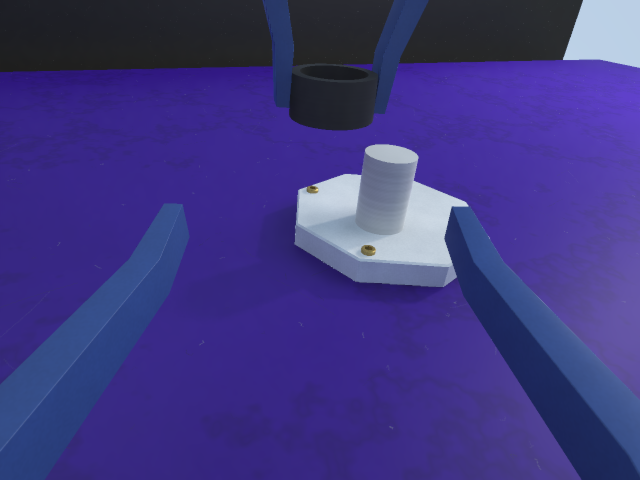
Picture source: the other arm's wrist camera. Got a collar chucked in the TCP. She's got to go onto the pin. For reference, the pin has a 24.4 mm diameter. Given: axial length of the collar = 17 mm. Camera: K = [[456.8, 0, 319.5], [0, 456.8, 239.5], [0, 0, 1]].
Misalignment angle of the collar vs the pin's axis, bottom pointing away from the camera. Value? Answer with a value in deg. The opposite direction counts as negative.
1
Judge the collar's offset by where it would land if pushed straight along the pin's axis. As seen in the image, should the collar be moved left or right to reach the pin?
Right
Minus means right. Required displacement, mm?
-27 mm
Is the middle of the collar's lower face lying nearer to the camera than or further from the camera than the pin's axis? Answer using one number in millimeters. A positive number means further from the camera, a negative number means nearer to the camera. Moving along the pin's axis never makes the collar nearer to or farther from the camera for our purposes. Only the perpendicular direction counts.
-26
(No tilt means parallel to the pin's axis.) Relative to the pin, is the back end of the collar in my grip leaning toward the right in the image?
No
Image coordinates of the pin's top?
[391, 153]
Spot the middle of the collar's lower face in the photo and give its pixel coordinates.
[331, 117]
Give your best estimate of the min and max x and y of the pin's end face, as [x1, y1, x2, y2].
[365, 144, 418, 163]
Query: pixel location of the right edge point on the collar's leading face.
[372, 121]
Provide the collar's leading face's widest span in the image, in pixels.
83 px
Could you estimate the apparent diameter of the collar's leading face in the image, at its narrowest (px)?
24 px
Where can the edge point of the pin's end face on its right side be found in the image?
[418, 157]
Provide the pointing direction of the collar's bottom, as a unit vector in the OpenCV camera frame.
[-0.06, 0.85, 0.52]
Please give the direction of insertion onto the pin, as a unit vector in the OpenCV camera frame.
[-0.09, 0.86, 0.51]
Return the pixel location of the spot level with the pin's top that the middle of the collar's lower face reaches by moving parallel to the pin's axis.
[325, 166]
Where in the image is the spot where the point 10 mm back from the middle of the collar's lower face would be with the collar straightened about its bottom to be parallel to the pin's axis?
[333, 90]
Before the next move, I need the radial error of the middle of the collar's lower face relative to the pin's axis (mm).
38 mm
